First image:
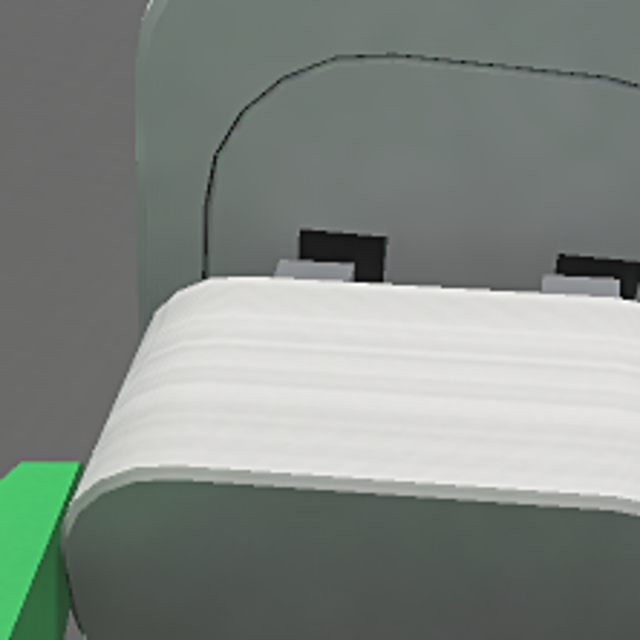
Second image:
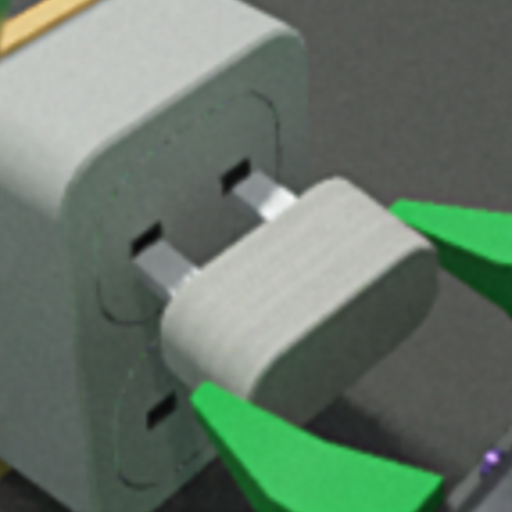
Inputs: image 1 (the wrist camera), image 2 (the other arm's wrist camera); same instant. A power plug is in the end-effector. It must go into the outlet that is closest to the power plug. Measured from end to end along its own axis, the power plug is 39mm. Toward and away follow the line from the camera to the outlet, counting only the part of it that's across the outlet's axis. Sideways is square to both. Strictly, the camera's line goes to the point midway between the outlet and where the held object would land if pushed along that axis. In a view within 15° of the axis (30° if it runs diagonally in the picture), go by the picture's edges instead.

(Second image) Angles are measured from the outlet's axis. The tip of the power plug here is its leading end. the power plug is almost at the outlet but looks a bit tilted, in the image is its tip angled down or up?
its tip is angled up.
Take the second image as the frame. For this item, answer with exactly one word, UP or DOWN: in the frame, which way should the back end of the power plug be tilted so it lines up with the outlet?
UP
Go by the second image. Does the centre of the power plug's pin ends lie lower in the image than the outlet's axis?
Yes
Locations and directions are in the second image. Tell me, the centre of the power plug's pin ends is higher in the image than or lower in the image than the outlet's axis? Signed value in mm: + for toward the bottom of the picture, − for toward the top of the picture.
+1.5
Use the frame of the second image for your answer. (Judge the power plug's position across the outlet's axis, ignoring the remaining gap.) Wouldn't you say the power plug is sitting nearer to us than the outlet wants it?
Yes
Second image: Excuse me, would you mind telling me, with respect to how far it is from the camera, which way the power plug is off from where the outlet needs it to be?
Too near the camera
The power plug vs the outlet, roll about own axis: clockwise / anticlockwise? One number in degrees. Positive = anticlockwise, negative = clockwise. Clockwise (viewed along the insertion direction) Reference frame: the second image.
+6.2
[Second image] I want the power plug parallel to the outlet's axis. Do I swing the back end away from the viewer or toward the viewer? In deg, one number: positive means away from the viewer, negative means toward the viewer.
+1.2
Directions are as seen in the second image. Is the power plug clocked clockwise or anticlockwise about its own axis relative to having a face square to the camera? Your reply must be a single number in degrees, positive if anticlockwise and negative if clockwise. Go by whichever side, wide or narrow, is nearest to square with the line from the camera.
-26.8
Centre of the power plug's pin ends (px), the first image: [448, 286]
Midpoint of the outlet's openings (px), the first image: [469, 272]
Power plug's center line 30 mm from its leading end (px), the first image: [408, 521]
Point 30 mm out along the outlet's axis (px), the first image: [484, 484]
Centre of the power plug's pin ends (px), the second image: [196, 220]
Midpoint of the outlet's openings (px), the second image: [192, 208]
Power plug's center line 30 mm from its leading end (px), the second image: [310, 313]
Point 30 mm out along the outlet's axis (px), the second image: [318, 282]
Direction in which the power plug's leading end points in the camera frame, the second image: [-0.74, -0.41, 0.54]
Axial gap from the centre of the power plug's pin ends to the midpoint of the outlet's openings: 3.0 mm
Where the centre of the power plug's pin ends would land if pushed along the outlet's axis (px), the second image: [184, 213]
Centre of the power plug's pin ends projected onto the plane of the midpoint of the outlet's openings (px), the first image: [447, 269]
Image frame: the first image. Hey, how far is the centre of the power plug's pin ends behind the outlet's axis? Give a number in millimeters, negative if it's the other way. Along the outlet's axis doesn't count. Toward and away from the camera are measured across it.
-0.4
